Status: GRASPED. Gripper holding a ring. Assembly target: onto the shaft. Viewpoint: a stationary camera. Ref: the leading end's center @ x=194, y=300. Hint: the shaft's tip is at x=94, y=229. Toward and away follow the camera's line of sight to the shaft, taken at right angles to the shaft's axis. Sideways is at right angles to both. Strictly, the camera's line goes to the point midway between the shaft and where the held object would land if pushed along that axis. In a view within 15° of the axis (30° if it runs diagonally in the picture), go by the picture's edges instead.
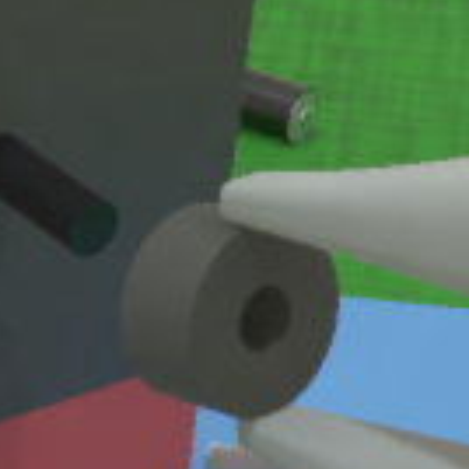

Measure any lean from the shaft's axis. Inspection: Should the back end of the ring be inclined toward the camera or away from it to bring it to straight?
The back end should be inclined 7° away from the camera.
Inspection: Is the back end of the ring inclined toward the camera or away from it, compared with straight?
The back end is inclined 7° toward the camera.
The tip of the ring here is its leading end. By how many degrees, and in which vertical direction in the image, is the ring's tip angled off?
14° down
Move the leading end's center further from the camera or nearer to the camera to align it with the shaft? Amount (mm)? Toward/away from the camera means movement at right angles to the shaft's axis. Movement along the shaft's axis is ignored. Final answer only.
Further, 2.0 mm
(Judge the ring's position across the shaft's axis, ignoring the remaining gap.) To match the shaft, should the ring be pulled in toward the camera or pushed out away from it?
Pushed out
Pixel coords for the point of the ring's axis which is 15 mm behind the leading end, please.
x=261, y=318
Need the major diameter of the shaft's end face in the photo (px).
62 px
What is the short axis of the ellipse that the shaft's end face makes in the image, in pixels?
41 px
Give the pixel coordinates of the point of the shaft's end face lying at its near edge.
x=77, y=217
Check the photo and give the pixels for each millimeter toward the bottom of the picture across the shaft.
6.2
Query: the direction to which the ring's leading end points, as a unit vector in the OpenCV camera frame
[-0.55, -0.25, 0.80]
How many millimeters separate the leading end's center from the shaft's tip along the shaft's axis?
28.0 mm
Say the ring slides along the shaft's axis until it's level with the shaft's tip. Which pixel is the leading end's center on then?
x=87, y=224
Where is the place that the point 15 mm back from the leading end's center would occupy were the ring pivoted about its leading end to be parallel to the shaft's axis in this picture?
x=255, y=344
